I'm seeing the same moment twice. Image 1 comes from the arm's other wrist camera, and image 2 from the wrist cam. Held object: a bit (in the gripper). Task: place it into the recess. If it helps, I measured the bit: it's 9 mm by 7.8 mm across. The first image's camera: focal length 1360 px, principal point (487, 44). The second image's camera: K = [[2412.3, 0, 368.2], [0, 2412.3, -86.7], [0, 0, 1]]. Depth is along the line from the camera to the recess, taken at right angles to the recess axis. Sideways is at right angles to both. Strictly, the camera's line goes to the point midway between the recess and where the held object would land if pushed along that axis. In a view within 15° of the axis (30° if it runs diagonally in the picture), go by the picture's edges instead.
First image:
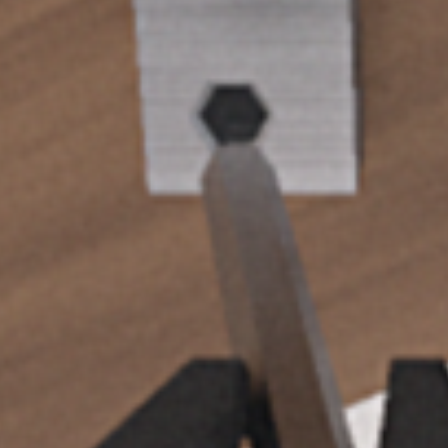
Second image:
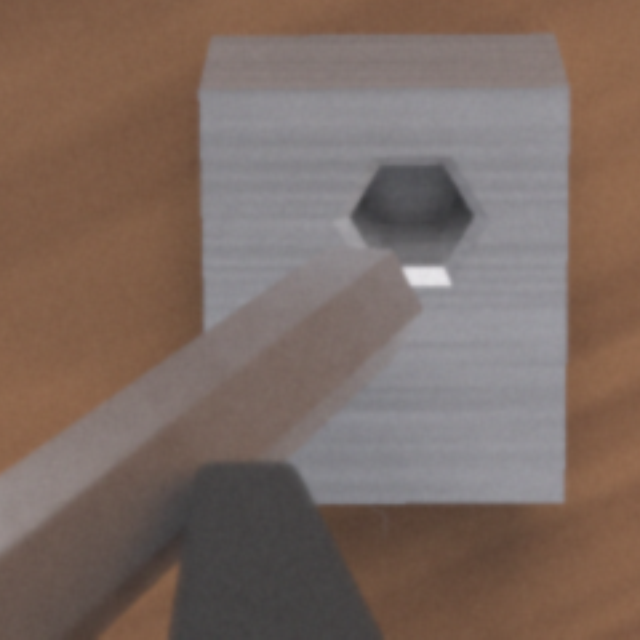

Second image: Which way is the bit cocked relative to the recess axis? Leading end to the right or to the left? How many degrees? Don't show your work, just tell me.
16° right
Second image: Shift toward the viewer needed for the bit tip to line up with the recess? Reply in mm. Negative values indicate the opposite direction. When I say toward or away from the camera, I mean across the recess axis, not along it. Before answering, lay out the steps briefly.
The second image: leading end at (362, 301), recess at (412, 221)
The first image: leading end at (236, 171), recess at (232, 117)
Let g be the gap along the axis, d the offset away from the second image's camera, and s the offset to the right in the second image
s ≈ -3.7 mm
In the second image it looks 5.3 mm out along the axis: 0.34 g + 0.94 d + 0.03 s = 5.3
In the first image it looks 5.3 mm out along the axis: 0.36 g - 0.79 d + 0.5 s = 5.3
Solving: g = 18.1 mm, d = -0.8 mm
=> -0.8
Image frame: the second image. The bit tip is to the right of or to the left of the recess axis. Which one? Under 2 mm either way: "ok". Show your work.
Leading end at (362, 301), recess at (412, 221)
Gap along the axis ≈ 18.2 mm
Pushed straight in, it lands at (363, 211)
Its miss has a component of 48.9 px to the left
Scale that way ≈ 13.11 px/mm
Offset = 48.9 / 13.11 = 3.7 mm
=> Left
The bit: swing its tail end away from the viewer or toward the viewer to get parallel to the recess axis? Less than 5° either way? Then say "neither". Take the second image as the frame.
Away
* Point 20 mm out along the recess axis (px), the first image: (202, 171)
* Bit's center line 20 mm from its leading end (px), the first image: (257, 259)
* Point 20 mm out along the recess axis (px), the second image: (417, 322)
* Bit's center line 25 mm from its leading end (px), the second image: (245, 397)
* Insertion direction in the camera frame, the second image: [0.00, -0.22, 0.98]
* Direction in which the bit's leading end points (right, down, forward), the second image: [0.27, -0.07, 0.96]
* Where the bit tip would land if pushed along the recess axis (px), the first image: (261, 123)
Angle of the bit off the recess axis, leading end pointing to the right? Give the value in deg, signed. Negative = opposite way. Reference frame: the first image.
-18
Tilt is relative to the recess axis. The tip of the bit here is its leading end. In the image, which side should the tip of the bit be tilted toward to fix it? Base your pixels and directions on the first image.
Right
